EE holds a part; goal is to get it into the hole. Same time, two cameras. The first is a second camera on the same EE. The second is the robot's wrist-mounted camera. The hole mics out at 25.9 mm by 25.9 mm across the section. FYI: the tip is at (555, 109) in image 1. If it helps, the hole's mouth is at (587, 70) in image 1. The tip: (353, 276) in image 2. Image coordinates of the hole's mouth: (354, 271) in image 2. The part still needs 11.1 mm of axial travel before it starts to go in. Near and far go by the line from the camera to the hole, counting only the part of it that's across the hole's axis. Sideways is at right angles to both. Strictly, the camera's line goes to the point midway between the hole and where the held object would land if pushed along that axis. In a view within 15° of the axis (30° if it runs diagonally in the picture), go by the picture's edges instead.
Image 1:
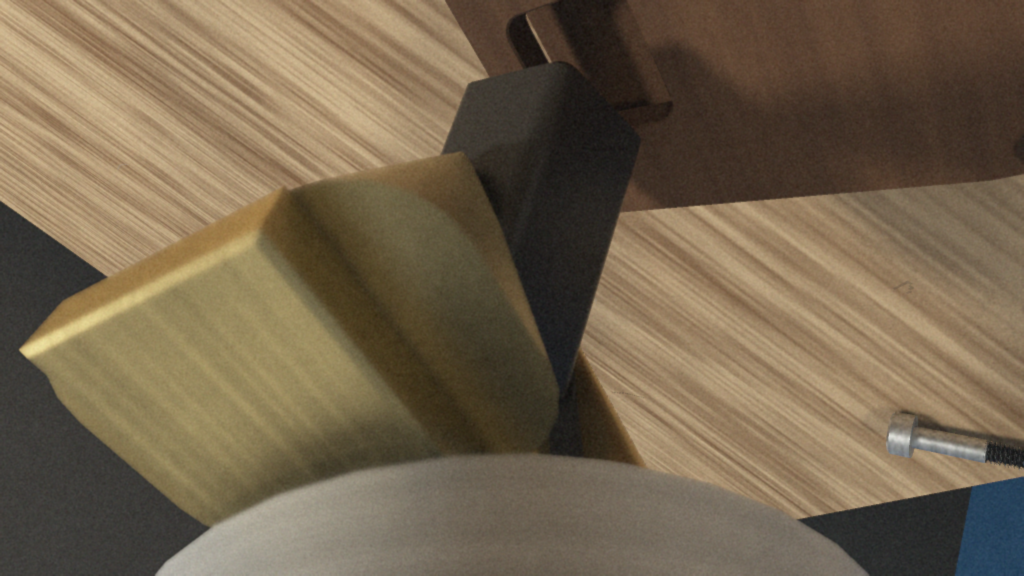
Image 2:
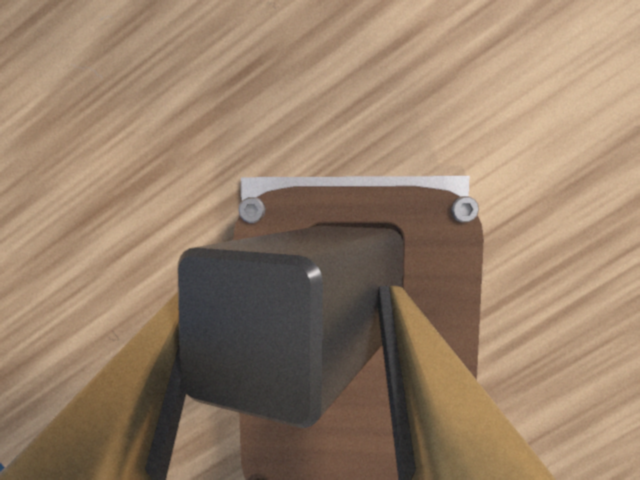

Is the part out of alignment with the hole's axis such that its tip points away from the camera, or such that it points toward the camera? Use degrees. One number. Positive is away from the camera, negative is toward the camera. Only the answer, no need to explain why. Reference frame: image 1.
-13

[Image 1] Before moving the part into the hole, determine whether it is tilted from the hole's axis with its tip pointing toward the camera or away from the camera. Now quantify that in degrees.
toward, 13 deg

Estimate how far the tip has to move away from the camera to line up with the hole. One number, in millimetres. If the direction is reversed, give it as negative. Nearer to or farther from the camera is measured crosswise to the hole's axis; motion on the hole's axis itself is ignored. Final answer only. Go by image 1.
-1

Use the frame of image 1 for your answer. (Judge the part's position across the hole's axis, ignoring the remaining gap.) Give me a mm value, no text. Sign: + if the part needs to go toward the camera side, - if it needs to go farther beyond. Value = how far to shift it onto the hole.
1

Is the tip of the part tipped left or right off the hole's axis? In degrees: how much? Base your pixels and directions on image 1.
left, 17 deg

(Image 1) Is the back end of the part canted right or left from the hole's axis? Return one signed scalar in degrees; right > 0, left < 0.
+17

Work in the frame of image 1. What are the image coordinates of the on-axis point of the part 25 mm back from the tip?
(510, 240)

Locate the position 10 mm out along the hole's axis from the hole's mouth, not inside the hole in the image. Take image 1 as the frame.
(561, 102)

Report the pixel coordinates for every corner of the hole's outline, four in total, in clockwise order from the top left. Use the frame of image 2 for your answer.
(305, 223), (403, 223), (401, 318), (306, 317)

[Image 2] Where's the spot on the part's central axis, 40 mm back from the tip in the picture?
(270, 320)

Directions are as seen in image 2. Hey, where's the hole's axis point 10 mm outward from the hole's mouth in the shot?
(355, 280)

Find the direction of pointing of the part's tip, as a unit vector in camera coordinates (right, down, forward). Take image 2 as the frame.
[0.40, -0.10, 0.91]

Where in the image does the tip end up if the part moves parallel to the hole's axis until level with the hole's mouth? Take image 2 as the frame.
(352, 267)

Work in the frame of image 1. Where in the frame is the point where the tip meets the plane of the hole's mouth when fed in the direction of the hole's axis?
(583, 73)
